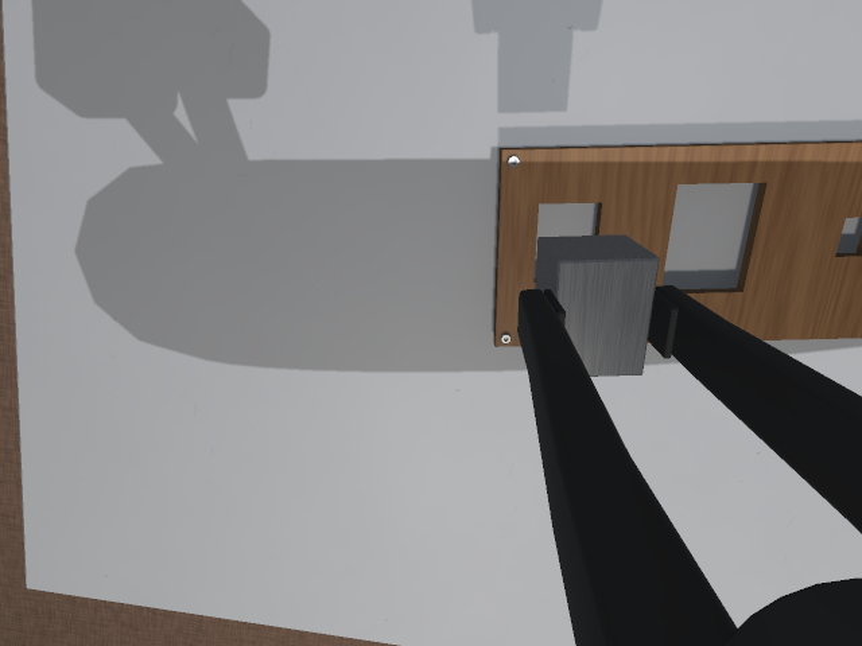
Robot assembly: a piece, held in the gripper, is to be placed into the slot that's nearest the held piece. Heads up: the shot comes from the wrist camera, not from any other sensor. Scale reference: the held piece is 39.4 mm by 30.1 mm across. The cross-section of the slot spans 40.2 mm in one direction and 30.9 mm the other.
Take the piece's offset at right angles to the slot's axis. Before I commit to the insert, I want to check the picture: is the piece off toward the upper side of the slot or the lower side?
It's off toward the upper side in the picture.
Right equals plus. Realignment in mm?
18.2 mm
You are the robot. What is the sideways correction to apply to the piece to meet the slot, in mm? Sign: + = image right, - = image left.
+18.2 mm
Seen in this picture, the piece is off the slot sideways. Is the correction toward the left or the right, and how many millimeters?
Toward the right, 18.2 mm
